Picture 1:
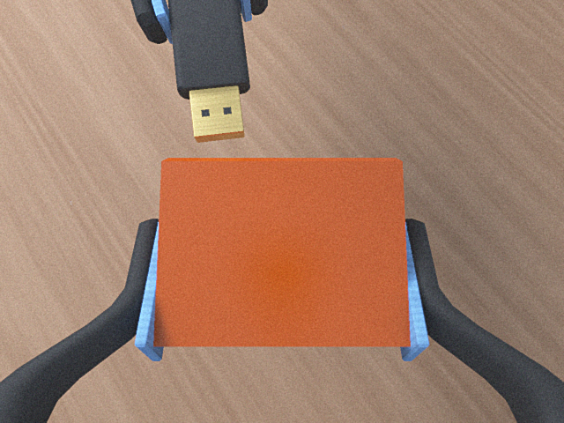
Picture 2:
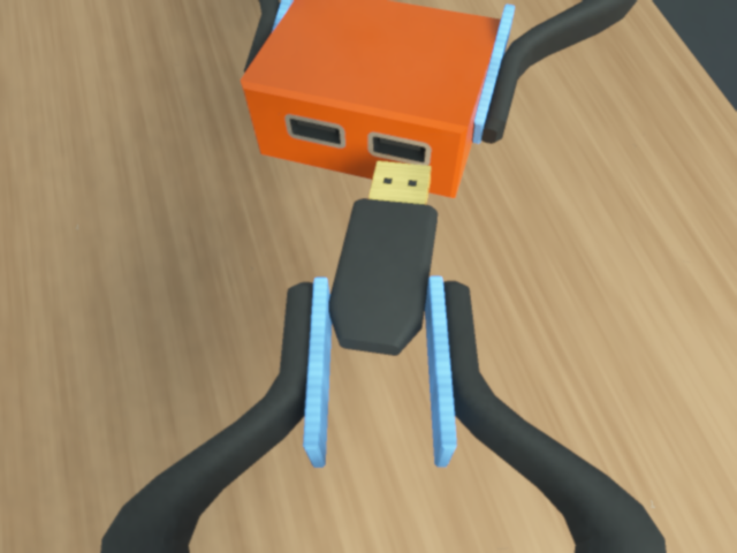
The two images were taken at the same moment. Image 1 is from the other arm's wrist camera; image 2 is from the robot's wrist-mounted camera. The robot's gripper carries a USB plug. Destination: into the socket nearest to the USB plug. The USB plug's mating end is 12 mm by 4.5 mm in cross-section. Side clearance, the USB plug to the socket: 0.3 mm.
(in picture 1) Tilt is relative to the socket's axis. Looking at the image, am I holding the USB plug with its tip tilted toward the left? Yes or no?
No
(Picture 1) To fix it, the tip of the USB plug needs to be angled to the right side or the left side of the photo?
It needs to be angled to the left side.
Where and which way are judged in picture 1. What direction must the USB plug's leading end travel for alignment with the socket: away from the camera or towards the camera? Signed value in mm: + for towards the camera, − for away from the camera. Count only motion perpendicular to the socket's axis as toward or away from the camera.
-1
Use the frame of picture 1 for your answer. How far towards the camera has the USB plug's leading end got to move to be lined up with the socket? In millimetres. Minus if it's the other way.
-1
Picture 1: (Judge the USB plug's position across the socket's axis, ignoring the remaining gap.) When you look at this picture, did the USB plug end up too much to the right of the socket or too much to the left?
left
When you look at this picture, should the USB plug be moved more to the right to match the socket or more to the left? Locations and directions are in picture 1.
right
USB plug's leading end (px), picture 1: [220, 137]
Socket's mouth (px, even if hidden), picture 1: [233, 167]
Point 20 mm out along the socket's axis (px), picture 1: [234, 90]
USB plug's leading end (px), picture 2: [403, 170]
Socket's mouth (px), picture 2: [398, 149]
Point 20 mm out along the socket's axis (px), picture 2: [372, 215]
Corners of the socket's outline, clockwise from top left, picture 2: [372, 135], [426, 147], [424, 163], [373, 151]
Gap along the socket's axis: 7 mm
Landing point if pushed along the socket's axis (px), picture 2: [412, 147]
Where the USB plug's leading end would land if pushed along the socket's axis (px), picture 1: [219, 165]
